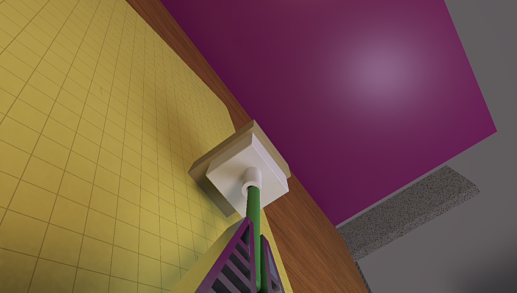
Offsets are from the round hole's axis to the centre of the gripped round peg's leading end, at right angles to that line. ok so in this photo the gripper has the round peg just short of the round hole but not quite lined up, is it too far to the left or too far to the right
too far to the right
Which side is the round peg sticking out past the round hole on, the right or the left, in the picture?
right
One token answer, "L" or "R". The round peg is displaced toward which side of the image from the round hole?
R
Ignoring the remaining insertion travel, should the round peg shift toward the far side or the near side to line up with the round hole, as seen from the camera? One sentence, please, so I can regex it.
It should shift toward the far side.
